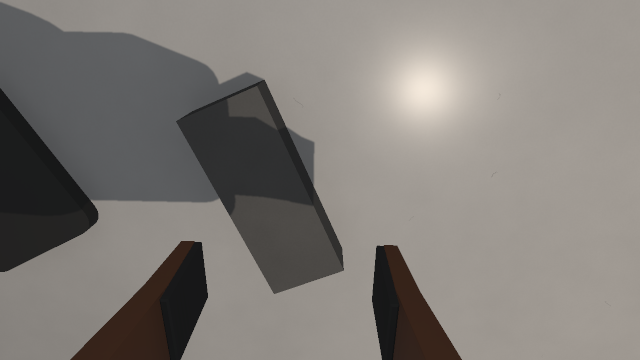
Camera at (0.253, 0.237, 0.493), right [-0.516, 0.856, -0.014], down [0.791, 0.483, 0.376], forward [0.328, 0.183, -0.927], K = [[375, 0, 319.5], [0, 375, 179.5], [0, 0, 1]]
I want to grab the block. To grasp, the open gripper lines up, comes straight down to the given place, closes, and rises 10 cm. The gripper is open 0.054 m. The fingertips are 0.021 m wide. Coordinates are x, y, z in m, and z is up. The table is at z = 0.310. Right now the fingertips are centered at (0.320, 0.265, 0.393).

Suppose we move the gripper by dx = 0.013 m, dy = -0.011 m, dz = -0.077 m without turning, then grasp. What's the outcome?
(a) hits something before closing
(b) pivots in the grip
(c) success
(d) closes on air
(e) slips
c

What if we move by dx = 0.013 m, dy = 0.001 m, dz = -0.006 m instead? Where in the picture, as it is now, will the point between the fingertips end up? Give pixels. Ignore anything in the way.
(276, 289)

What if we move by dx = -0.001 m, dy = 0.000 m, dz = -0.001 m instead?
(291, 266)
